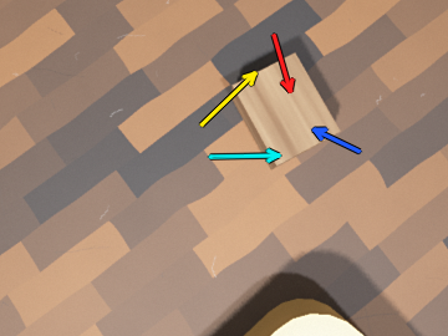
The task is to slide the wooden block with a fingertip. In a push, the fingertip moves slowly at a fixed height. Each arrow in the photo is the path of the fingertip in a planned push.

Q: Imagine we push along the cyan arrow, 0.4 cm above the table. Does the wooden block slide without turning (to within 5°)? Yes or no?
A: No
